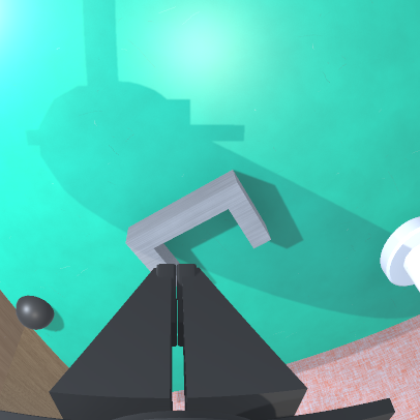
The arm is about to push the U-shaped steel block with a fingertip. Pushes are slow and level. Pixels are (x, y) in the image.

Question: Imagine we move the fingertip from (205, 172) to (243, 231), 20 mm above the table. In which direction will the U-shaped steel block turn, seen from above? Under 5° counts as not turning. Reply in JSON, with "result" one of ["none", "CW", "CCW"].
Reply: {"result": "CW"}
